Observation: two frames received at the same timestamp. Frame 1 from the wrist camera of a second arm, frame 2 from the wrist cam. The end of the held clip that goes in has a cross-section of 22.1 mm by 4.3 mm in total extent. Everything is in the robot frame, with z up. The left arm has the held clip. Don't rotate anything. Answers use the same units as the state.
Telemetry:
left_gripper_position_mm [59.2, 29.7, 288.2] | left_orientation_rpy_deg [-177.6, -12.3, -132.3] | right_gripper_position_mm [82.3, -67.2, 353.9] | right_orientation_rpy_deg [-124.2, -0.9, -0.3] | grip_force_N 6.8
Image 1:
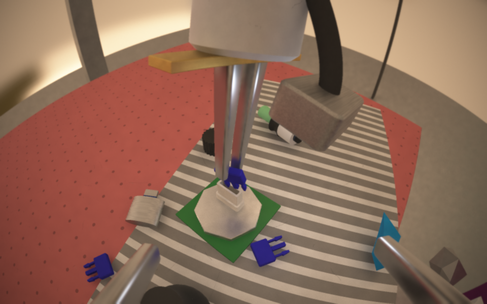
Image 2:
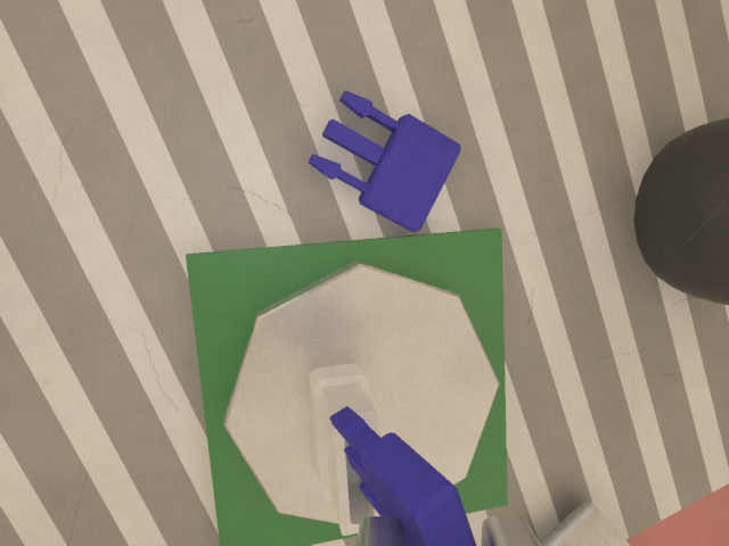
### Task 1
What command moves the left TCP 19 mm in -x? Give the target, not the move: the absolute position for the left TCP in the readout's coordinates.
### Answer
[40.2, 29.7, 288.2]

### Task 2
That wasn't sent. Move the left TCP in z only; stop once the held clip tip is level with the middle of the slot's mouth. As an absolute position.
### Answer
[59.2, 29.7, 282.3]
